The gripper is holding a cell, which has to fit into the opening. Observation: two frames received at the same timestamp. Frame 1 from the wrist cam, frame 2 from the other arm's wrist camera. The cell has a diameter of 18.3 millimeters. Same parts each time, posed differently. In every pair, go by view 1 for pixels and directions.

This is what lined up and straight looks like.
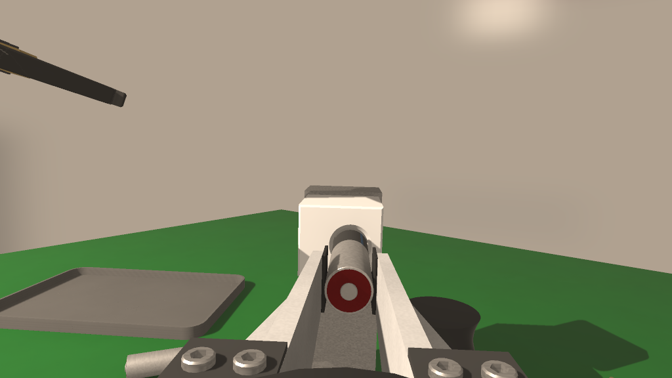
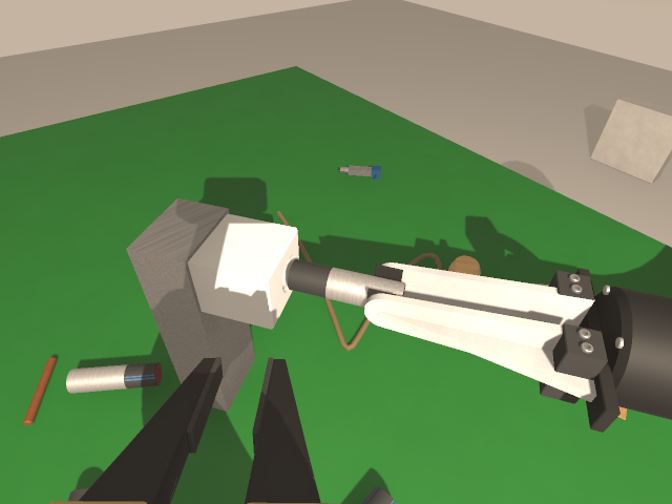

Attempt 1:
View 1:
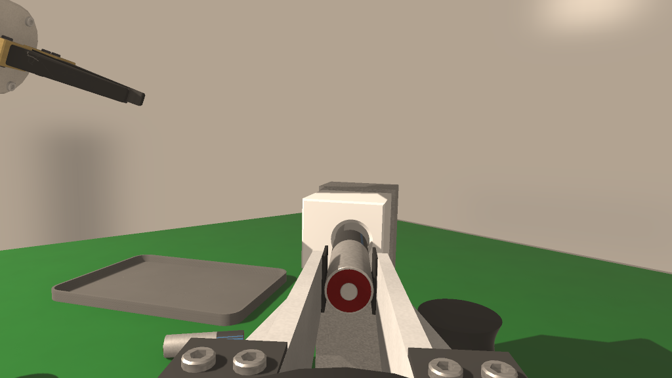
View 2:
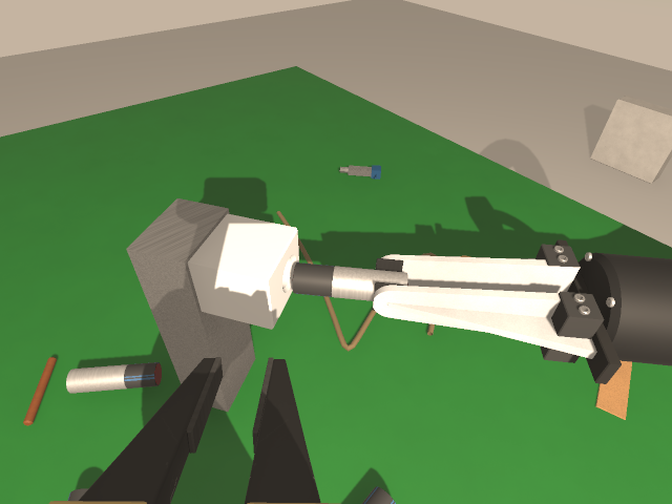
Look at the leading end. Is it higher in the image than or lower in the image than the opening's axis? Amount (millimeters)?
lower, 2.5 mm
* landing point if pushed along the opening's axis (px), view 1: (351, 245)
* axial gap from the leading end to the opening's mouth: 3.4 mm

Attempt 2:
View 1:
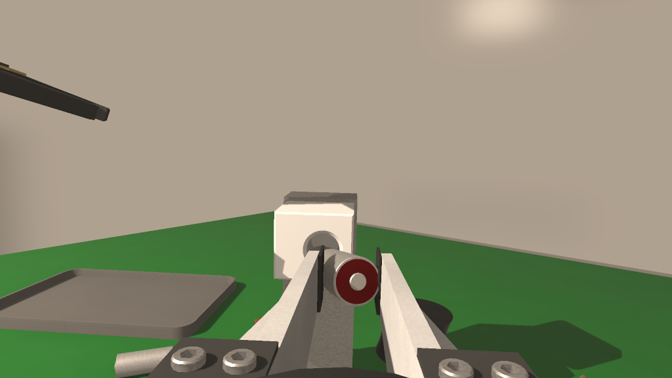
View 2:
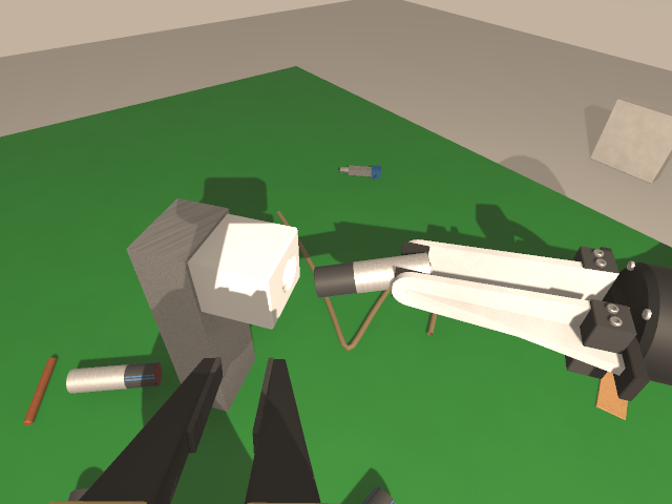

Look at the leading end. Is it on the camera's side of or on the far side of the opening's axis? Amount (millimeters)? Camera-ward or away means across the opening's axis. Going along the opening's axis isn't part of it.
far side, 2.4 mm
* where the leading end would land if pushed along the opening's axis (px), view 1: (323, 254)
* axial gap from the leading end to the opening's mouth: 16.6 mm
